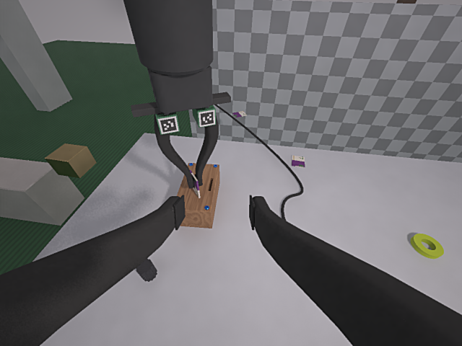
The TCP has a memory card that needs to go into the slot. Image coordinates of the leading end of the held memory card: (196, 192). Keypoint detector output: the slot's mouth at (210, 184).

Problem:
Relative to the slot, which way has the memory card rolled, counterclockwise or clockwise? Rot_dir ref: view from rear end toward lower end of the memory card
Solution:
counterclockwise
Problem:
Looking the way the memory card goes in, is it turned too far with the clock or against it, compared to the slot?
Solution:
Against it
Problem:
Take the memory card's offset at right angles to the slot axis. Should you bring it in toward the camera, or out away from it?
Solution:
Out away from it
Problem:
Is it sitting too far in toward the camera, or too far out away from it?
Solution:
Too far in toward the camera
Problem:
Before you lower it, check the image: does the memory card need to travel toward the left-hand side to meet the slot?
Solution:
No
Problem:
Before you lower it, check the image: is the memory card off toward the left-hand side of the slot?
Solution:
Yes
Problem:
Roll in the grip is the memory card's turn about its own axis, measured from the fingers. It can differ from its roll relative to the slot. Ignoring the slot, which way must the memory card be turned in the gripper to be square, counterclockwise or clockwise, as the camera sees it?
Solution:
It must be turned clockwise in the gripper.
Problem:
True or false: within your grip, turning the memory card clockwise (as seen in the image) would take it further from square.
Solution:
False
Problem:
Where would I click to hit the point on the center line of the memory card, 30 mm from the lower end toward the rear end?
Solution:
(193, 176)
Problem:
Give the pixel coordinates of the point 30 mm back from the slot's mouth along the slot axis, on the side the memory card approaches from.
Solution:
(209, 168)
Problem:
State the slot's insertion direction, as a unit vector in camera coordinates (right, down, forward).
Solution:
[-0.01, 0.71, 0.70]
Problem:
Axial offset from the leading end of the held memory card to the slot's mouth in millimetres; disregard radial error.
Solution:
0.3 mm
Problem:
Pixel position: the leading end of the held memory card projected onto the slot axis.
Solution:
(210, 184)
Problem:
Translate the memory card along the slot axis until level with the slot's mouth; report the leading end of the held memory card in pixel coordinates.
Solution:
(196, 192)
